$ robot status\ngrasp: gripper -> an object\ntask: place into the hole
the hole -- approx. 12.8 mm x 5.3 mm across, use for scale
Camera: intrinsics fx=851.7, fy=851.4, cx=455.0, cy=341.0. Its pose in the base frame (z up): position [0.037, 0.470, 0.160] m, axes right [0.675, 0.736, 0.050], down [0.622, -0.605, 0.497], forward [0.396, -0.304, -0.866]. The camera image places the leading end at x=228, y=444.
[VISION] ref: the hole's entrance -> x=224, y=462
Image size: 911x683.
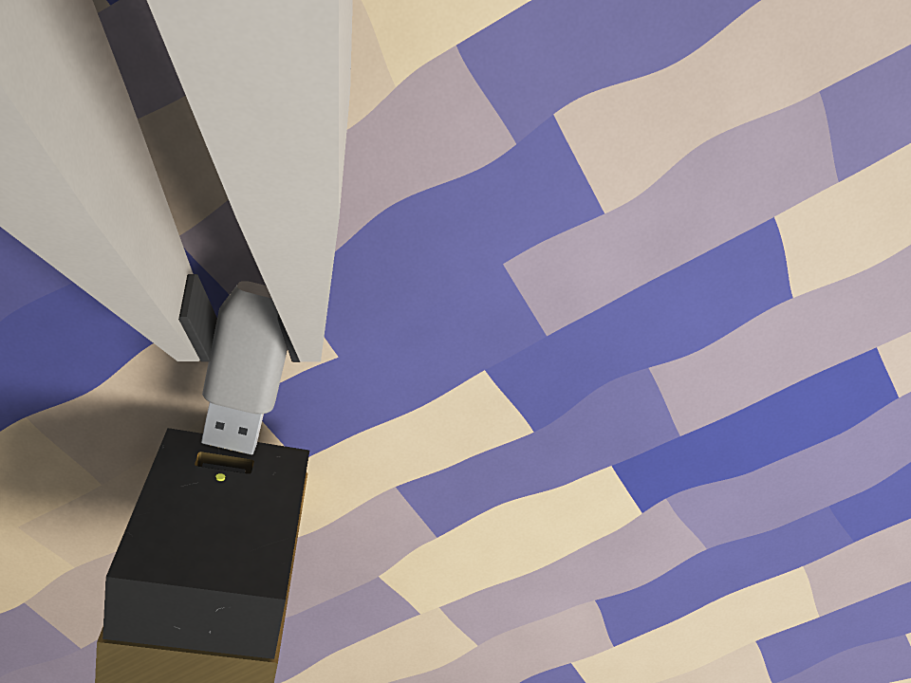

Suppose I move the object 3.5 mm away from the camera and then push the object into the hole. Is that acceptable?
Not yet. That move goes the wrong way. Tilt the object's tail end 4.0 degrees left and 6.7 degrees toward the camera, pivoting on its leading end. Turn it 2.9 degrees counterclockwise, as seen from its tail end. Move the object 3.5 mm toward the camera. Then slide it straight in.
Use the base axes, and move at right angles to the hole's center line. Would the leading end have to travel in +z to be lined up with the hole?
yes
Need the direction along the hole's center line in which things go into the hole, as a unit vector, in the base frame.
[0.56, -0.83, 0.00]
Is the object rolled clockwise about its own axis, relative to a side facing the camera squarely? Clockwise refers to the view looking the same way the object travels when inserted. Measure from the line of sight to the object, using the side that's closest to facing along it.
yes
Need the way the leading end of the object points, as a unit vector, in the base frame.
[0.51, -0.85, 0.12]
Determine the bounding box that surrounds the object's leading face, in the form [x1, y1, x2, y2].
[200, 434, 256, 455]
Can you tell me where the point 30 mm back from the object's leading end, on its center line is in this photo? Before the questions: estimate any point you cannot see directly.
x=254, y=328
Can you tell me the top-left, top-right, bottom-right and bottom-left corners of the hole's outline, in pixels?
x=198, y=451, x=254, y=460, x=251, y=474, x=194, y=465
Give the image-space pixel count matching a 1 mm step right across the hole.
4.5
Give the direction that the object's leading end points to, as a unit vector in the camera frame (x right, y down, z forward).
[-0.28, 0.89, 0.35]
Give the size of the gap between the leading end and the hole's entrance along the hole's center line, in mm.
2.6 mm
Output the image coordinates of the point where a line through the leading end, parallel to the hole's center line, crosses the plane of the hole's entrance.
x=227, y=453
